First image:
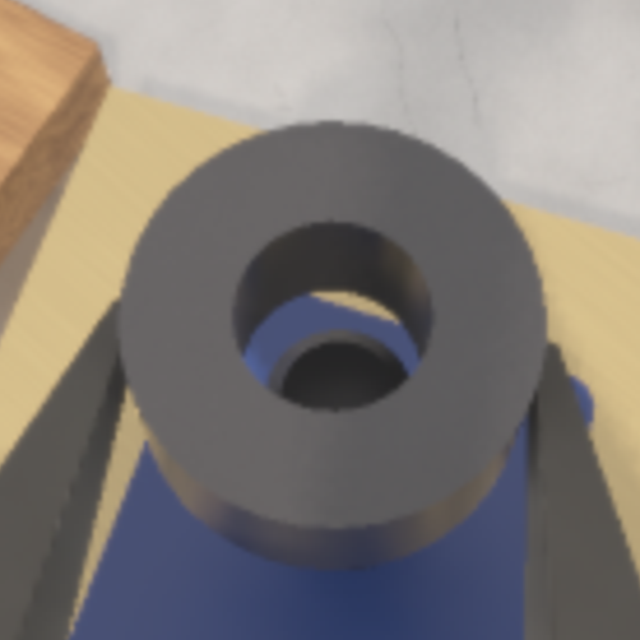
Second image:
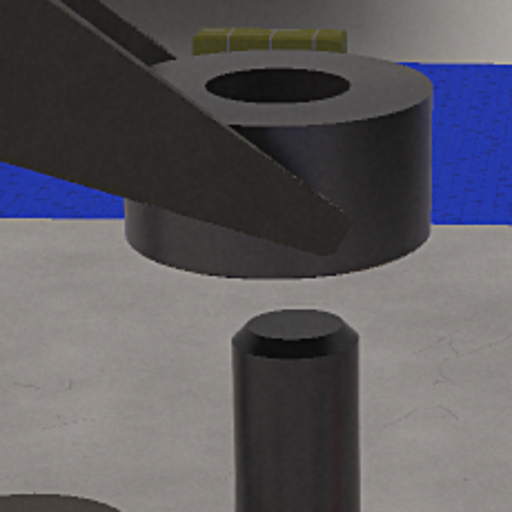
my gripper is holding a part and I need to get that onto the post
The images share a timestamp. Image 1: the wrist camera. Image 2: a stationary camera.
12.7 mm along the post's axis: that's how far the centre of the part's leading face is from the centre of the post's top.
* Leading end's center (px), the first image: (331, 376)
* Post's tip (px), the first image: (338, 396)
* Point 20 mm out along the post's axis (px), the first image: (332, 336)
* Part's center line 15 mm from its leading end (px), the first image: (332, 329)
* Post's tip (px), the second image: (295, 323)
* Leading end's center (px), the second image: (279, 230)
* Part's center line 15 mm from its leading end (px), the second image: (278, 117)
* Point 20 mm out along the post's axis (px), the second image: (292, 174)
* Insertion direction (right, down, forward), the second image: [-0.02, 0.97, 0.23]
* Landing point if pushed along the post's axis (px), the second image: (281, 324)
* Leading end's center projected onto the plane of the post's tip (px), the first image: (334, 412)
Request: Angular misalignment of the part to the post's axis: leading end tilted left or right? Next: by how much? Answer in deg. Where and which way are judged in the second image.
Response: 0°
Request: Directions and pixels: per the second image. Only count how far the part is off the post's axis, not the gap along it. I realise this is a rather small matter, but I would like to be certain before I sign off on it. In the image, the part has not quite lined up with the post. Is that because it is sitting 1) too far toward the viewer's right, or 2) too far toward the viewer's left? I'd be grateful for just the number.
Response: 2
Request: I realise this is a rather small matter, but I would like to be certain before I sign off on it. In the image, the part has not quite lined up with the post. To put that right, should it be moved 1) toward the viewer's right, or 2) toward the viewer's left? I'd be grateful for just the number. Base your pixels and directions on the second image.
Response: 1
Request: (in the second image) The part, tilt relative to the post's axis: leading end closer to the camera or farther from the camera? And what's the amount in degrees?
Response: Farther, 2°
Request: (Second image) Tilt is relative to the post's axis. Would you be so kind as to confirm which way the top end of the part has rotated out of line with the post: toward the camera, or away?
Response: Toward
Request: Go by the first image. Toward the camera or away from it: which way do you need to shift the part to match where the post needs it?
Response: Away
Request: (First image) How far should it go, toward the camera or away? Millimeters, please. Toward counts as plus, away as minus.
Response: -1.8 mm
